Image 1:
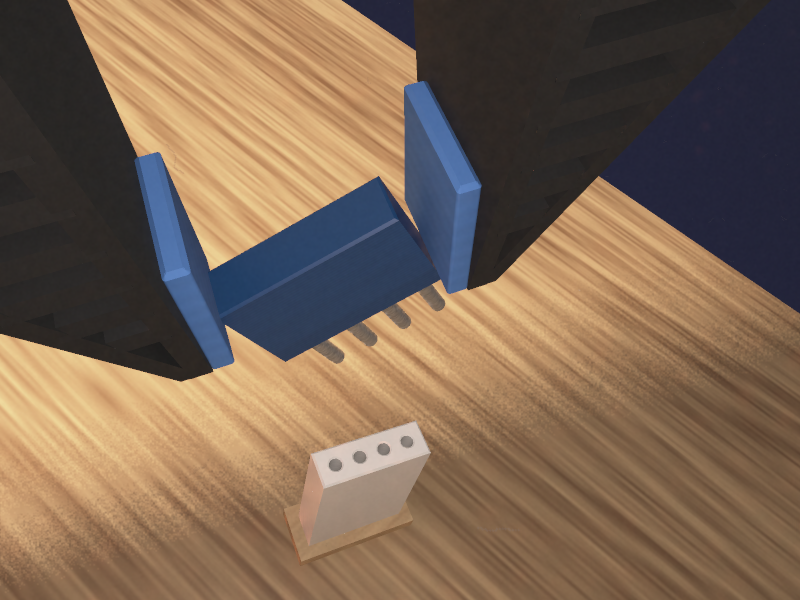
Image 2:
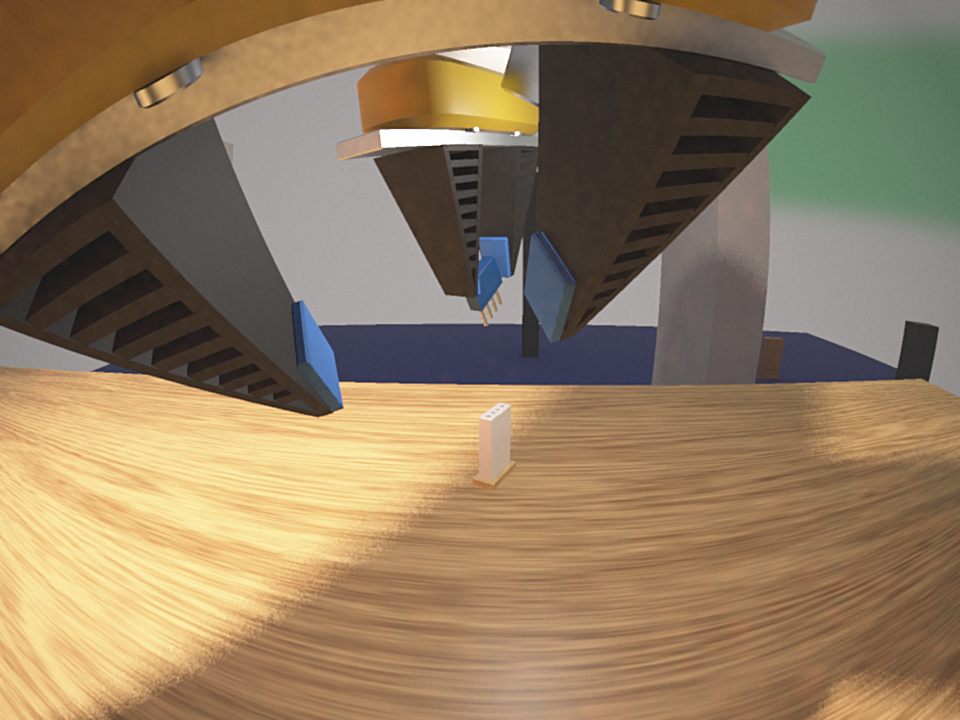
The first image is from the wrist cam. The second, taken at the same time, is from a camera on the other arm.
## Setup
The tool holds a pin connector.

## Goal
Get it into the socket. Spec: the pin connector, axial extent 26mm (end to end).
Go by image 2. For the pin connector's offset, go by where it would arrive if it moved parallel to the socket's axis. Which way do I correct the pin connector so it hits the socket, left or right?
right
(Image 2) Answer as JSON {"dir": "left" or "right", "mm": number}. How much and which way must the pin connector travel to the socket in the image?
{"dir": "right", "mm": 0.8}
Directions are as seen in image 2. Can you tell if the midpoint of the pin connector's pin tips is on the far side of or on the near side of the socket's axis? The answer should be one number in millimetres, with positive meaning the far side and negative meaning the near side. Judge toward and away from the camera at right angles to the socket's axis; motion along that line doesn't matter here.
-8.0
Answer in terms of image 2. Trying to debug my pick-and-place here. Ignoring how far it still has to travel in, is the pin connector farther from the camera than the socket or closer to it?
Closer
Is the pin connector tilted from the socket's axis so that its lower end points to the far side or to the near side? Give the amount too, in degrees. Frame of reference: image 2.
far side, 29.2 degrees
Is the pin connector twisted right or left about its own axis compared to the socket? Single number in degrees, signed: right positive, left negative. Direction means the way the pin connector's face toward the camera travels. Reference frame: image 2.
-2.7
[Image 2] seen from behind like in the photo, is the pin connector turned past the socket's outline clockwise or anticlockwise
clockwise
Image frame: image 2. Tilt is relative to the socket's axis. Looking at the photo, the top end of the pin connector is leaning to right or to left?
left
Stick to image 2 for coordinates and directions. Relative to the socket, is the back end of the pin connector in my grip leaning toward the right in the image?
No
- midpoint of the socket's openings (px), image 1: [372, 452]
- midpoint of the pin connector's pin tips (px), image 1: [387, 330]
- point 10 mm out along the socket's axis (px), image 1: [380, 430]
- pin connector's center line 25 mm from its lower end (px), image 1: [299, 249]
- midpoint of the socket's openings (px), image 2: [495, 410]
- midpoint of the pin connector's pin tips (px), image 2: [493, 313]
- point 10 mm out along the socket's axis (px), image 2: [495, 392]
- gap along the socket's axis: 52.4 mm
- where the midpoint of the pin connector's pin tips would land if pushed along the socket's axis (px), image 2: [493, 416]
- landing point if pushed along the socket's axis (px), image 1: [342, 478]
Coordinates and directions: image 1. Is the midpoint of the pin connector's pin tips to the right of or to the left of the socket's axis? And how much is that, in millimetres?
left, 3.9 mm
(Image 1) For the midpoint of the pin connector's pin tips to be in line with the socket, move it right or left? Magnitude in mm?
right, 3.9 mm
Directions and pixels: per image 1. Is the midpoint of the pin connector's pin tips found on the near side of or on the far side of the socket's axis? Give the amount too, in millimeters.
near side, 7.1 mm
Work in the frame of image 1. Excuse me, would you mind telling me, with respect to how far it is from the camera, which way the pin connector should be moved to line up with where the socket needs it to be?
Farther from the camera
